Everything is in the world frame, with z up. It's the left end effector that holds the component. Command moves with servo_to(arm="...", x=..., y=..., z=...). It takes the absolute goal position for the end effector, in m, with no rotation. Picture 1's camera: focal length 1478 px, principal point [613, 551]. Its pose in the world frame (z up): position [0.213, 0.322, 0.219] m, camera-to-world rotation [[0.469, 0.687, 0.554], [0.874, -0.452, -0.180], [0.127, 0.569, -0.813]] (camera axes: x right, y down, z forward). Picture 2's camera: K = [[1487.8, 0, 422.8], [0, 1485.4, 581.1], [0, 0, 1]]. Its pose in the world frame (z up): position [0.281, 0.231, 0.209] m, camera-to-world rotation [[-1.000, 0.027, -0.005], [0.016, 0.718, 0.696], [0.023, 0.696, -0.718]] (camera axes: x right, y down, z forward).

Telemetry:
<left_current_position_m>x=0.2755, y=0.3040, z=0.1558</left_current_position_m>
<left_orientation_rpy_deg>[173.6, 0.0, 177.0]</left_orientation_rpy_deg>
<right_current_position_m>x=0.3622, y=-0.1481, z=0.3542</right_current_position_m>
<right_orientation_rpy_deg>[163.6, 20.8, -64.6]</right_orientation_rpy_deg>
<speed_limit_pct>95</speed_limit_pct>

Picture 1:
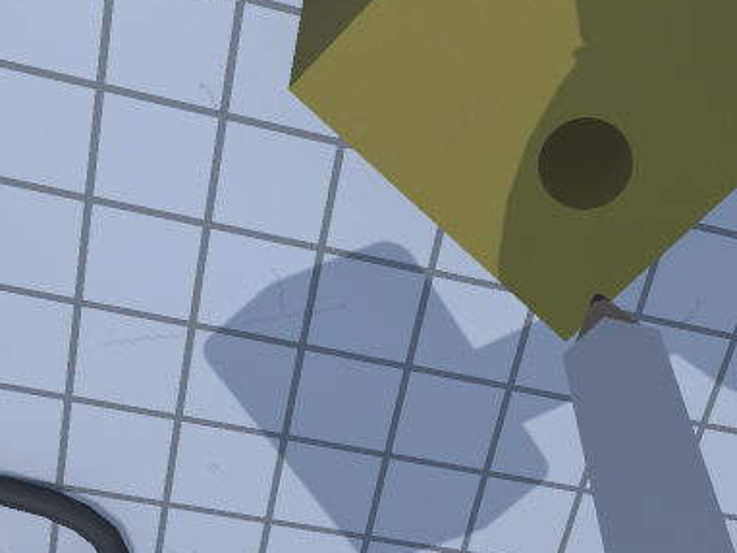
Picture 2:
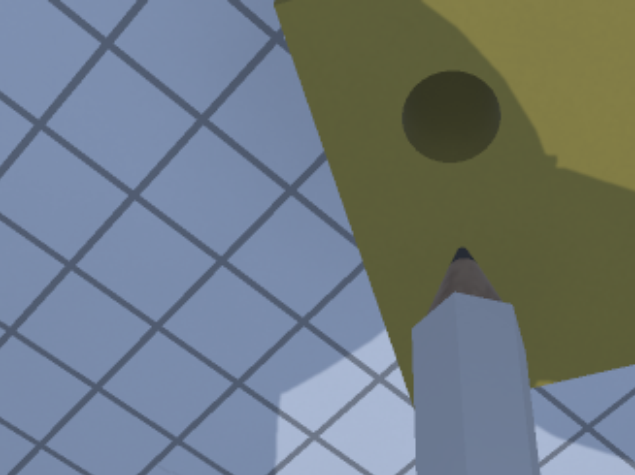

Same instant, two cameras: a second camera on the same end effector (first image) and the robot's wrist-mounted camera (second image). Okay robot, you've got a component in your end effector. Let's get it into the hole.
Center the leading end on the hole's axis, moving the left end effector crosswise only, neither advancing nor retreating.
servo_to(arm="left", x=0.2754, y=0.3069, z=0.1558)
